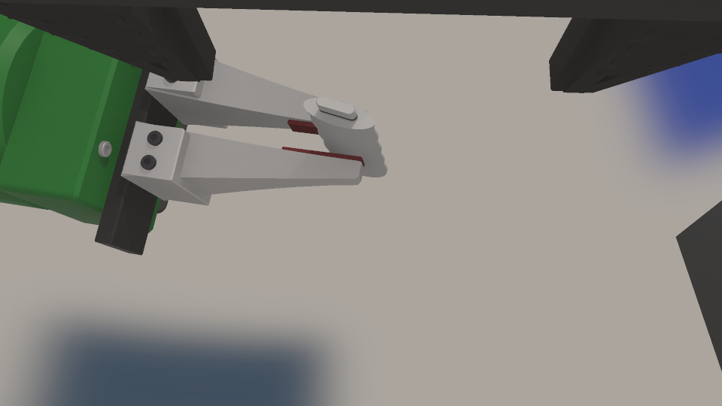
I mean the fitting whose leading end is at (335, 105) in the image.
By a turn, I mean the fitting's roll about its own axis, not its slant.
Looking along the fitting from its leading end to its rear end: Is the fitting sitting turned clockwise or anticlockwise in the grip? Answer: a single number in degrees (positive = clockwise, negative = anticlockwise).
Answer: 10.2
